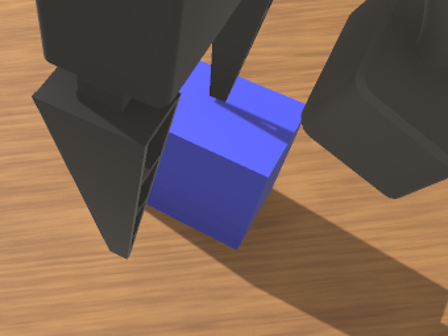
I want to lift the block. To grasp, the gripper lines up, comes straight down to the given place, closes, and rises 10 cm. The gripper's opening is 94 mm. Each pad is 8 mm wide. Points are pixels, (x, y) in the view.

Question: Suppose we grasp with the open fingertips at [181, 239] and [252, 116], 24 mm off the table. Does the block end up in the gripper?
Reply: Yes
